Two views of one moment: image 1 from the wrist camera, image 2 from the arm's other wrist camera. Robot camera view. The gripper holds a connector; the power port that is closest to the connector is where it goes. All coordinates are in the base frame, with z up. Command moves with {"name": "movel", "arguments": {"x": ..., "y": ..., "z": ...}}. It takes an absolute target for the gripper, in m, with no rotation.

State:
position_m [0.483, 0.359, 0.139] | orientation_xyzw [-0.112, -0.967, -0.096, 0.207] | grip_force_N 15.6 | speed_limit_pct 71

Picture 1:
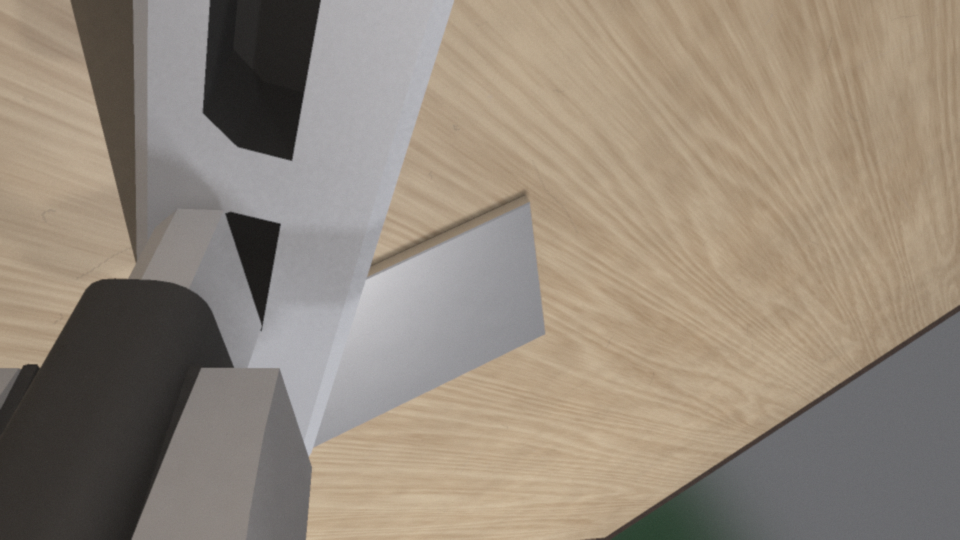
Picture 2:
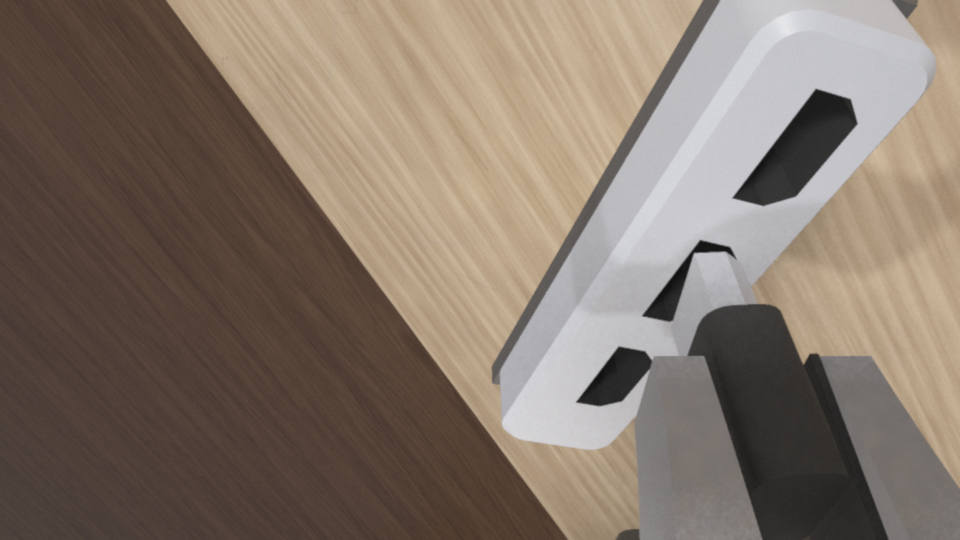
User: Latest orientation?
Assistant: [-0.112, -0.967, -0.096, 0.207]
